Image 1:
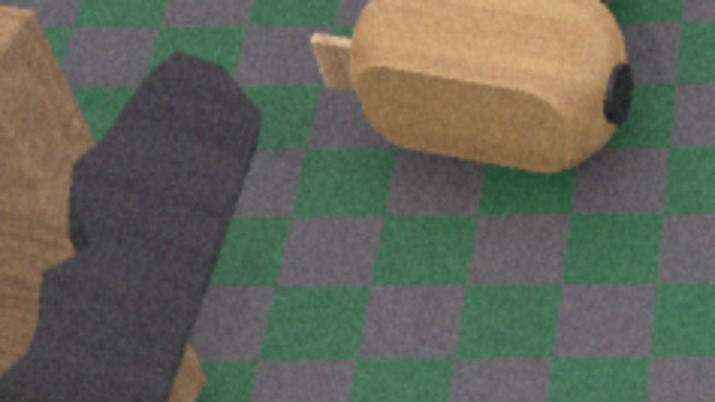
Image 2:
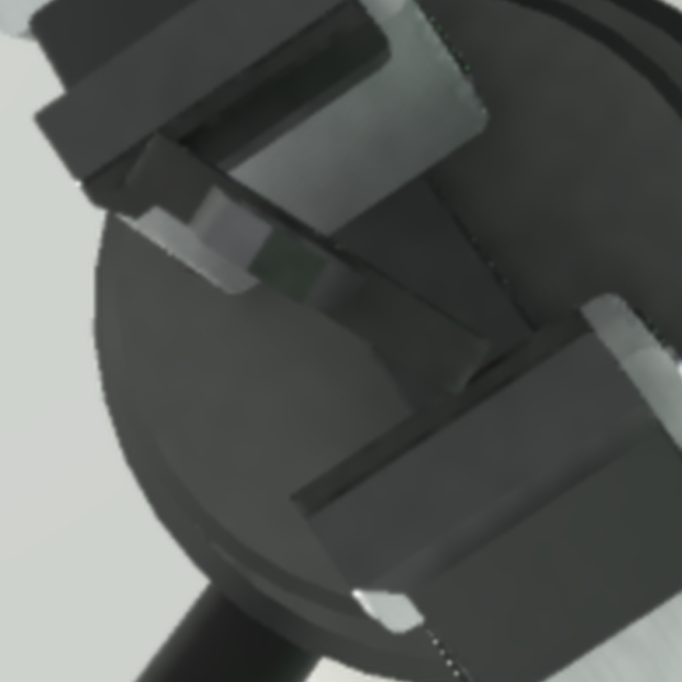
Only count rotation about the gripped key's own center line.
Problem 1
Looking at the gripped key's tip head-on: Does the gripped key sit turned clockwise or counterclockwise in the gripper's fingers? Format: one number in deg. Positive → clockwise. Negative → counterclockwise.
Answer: -23
